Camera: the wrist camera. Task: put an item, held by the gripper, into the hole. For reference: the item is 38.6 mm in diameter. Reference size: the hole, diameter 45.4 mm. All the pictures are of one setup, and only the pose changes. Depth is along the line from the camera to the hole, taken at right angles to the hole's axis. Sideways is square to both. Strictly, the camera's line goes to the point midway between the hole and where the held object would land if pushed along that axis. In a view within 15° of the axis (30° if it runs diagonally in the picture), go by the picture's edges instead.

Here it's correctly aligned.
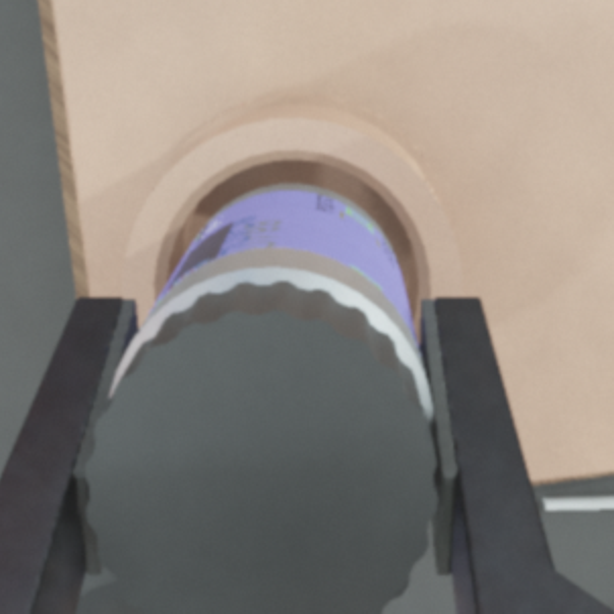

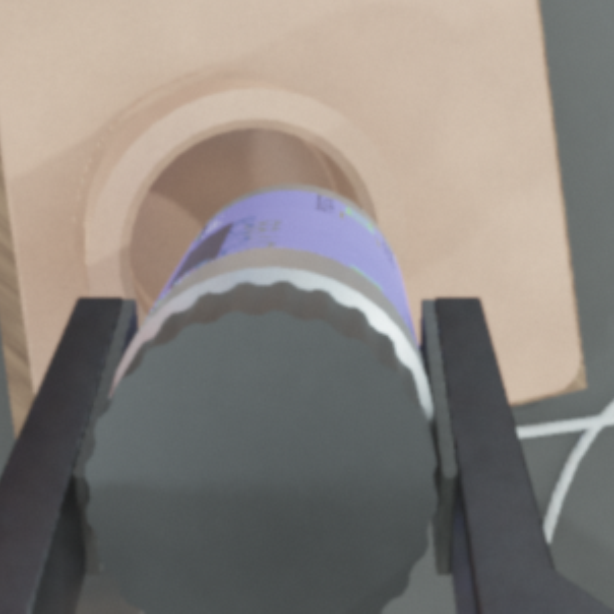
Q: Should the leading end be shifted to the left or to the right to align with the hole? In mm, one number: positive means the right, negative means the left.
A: -4.6
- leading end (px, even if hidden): [291, 291]
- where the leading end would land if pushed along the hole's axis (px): [277, 273]

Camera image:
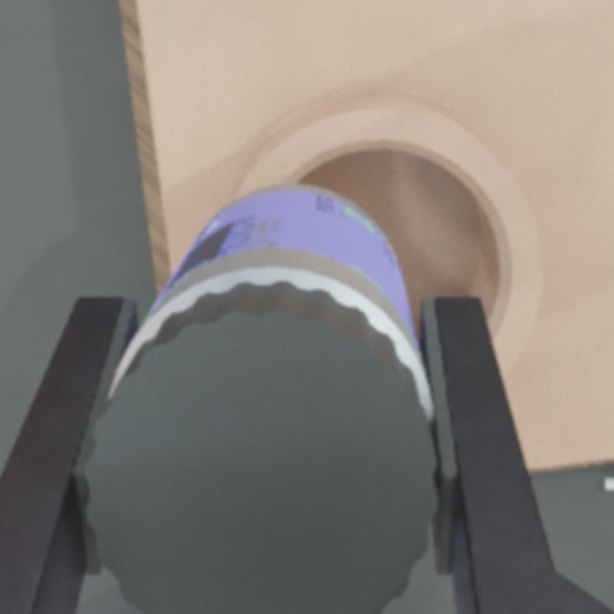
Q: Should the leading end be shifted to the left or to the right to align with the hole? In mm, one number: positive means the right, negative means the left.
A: 16.0
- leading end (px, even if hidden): [291, 291]
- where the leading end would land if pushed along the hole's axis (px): [294, 276]

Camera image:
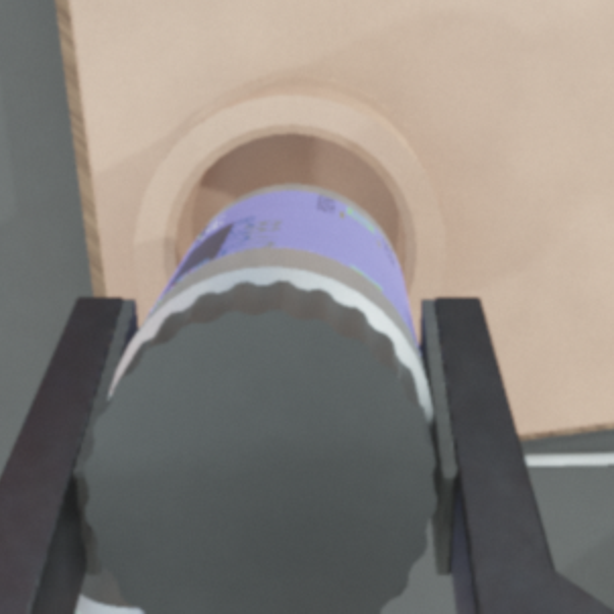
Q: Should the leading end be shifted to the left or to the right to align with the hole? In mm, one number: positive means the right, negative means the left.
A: -1.4
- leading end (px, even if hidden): [292, 291]
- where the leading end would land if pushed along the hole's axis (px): [297, 265]

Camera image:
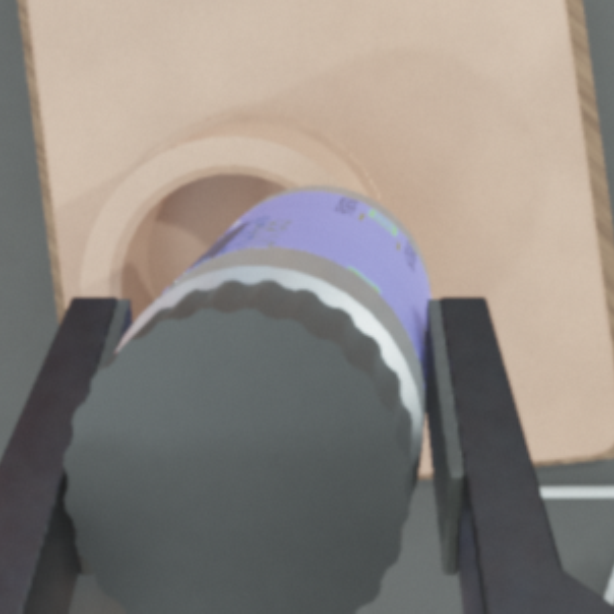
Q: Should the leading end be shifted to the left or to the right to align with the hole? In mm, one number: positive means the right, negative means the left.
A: -16.0
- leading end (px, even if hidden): [321, 292]
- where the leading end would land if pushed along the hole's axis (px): [328, 262]

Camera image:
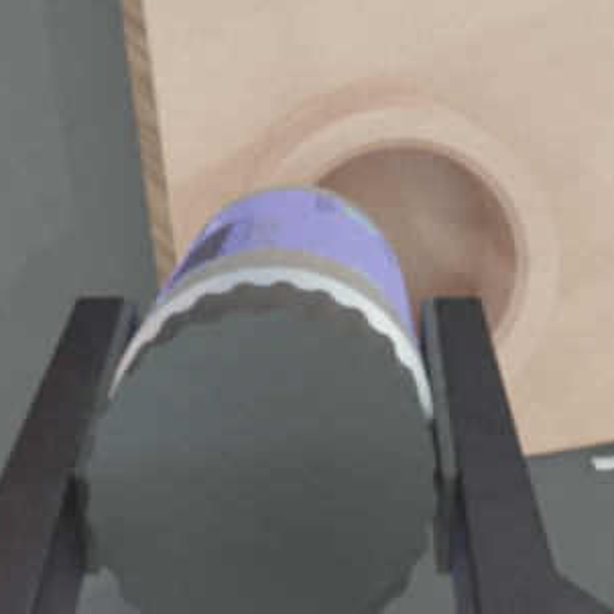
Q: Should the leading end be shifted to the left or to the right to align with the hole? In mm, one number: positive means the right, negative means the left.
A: 20.2
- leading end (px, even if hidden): [291, 291]
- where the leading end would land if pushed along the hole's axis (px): [289, 274]

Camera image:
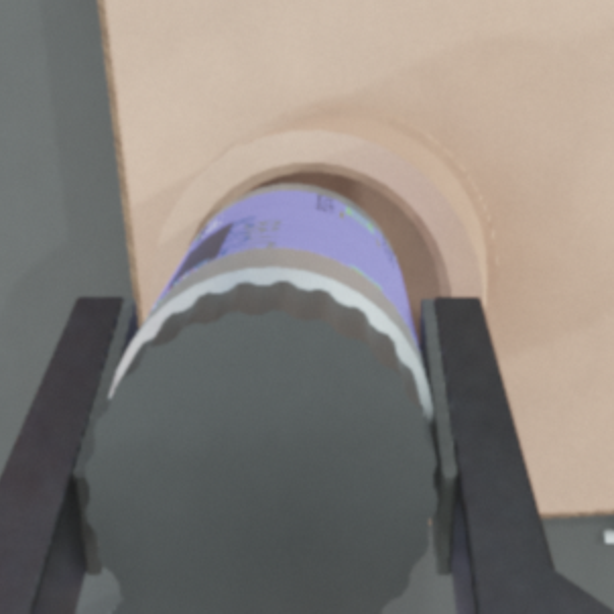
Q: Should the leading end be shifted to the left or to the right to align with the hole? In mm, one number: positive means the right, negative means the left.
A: 3.2
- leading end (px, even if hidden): [291, 291]
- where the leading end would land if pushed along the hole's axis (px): [295, 287]

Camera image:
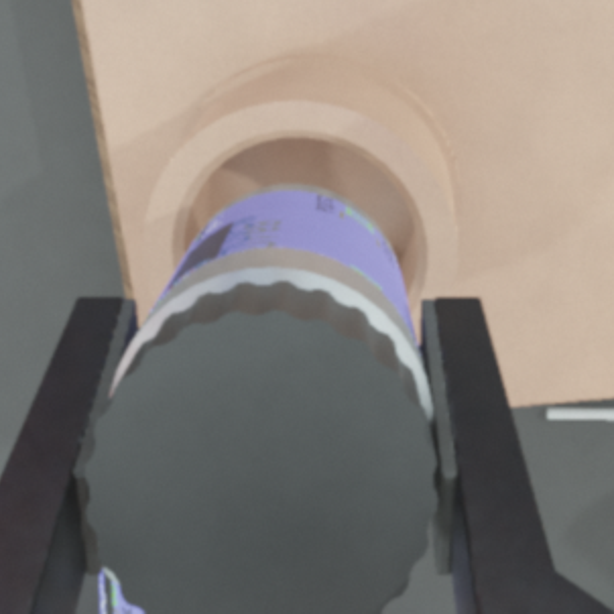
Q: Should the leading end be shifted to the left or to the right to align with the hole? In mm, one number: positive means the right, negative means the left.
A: -0.5
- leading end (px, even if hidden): [291, 291]
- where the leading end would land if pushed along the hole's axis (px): [301, 254]
